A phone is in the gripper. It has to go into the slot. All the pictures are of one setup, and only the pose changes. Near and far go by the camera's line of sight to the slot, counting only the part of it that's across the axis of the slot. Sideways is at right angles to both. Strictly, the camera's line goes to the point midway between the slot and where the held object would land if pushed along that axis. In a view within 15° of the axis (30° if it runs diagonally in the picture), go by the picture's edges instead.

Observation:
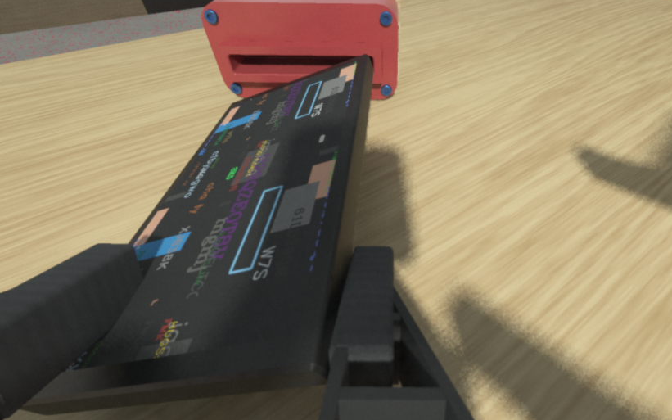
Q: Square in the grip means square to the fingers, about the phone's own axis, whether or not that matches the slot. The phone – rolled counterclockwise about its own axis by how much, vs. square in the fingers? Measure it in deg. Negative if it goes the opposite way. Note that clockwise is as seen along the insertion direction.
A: 20
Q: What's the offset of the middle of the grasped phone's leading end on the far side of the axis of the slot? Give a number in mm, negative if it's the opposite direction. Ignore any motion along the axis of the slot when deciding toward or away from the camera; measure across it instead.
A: 0.1
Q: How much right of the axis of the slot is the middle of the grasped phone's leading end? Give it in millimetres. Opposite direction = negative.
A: 3.2
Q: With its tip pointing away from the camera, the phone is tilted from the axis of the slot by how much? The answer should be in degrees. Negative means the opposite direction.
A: 1
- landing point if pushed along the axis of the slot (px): (308, 69)

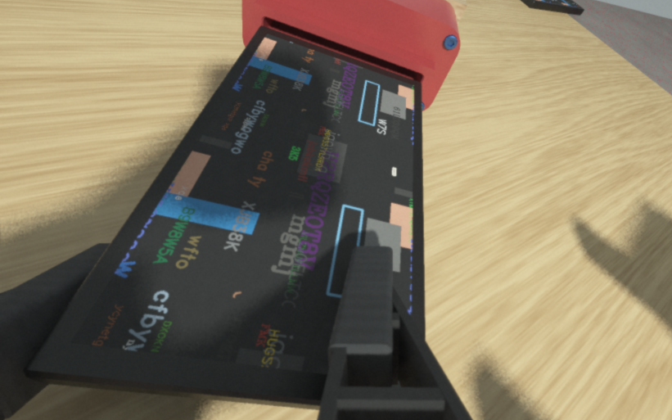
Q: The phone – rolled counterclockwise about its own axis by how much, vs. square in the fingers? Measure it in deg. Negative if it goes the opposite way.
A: -19
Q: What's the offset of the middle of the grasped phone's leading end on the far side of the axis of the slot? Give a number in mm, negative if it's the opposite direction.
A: 0.3
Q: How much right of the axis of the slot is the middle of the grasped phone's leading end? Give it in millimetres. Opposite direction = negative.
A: -0.1
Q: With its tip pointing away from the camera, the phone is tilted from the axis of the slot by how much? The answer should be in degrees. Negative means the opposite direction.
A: 0
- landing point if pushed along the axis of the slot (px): (345, 58)

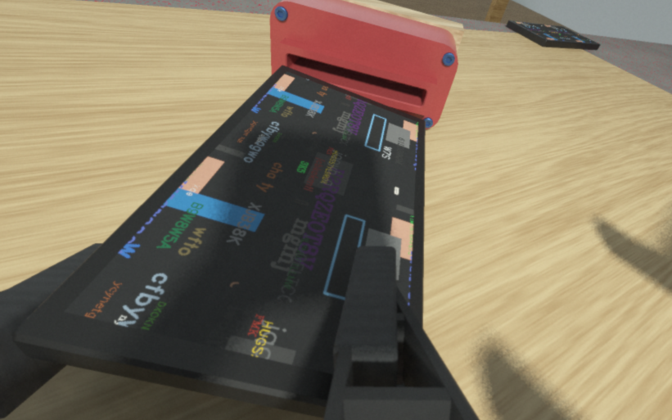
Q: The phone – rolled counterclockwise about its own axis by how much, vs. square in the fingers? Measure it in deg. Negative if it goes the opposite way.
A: -20
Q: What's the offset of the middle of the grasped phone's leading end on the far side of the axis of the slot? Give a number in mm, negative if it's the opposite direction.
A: 1.7
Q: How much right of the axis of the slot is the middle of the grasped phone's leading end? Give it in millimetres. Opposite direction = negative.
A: 2.6
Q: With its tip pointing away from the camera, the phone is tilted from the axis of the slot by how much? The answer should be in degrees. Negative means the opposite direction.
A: 1
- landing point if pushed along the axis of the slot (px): (360, 87)

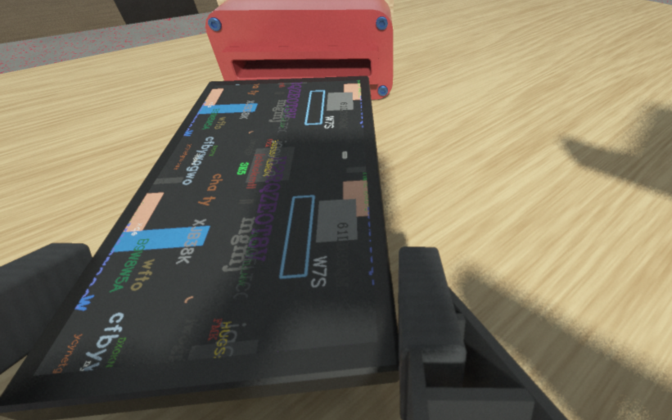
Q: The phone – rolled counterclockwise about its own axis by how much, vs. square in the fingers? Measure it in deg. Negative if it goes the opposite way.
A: 0
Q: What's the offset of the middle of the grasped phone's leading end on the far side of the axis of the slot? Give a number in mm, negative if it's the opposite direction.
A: -2.5
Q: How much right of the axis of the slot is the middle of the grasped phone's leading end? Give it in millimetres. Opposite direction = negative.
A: -1.7
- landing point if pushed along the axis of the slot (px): (301, 62)
